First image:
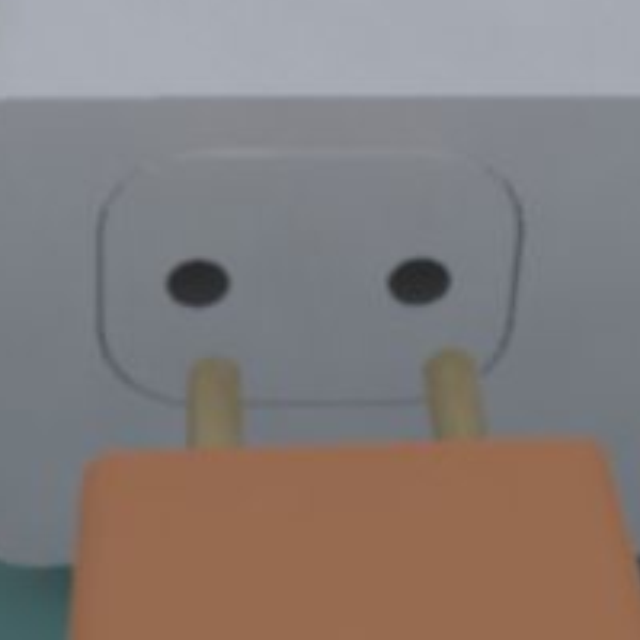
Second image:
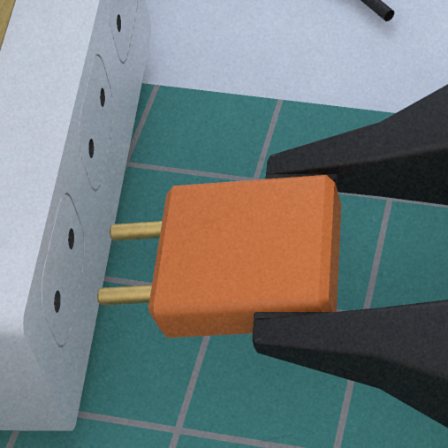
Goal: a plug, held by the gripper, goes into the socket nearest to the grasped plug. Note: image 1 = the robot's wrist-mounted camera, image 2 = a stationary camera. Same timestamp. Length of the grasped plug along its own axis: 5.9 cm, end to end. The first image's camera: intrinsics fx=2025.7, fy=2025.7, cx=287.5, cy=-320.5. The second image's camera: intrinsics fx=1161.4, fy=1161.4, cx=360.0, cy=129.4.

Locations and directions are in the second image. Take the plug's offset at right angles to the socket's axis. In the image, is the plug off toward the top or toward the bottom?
Top

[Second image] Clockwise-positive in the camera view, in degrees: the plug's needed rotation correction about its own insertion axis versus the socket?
2°

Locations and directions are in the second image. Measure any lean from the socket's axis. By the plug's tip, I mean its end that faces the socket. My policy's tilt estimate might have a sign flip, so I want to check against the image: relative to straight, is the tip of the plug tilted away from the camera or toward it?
The tip is tilted away from the camera.

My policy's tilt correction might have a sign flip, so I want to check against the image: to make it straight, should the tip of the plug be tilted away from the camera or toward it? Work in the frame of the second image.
The tip should be tilted toward the camera.

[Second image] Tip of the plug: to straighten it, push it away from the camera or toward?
Toward

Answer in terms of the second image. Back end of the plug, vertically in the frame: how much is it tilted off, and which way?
3°, up

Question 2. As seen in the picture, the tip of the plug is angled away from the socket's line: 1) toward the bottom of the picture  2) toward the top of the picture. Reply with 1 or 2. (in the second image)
1

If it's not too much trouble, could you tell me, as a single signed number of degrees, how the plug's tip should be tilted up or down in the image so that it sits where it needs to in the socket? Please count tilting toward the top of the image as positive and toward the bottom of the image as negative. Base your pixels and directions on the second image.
+3°
